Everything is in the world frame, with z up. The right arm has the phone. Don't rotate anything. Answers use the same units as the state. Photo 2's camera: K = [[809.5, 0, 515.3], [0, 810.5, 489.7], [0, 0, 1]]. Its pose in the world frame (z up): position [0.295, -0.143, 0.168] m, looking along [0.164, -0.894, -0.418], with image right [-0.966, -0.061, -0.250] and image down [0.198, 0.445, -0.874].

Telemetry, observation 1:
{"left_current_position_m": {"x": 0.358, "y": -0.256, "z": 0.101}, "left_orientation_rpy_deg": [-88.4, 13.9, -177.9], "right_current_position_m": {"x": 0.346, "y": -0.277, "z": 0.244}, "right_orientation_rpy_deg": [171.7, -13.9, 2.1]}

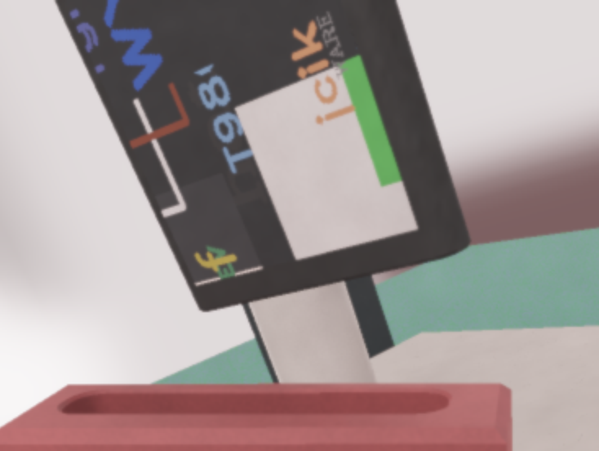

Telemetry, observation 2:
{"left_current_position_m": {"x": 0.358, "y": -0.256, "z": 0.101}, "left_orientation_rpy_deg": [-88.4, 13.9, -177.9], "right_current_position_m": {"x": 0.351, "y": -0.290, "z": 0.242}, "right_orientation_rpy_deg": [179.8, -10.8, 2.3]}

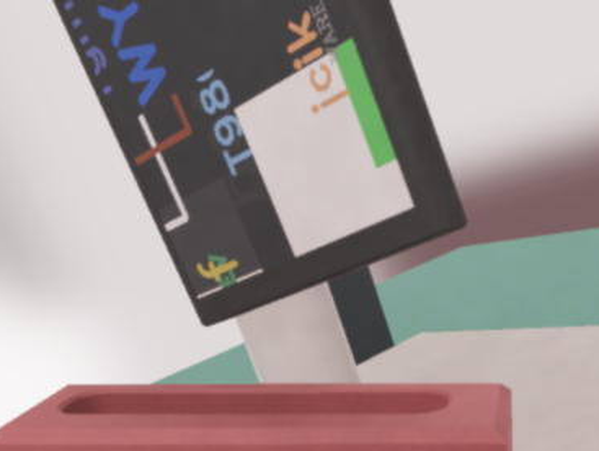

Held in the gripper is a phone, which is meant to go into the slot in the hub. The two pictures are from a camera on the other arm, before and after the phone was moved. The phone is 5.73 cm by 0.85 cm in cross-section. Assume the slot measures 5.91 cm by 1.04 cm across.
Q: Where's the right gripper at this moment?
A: {"x": 0.351, "y": -0.290, "z": 0.242}
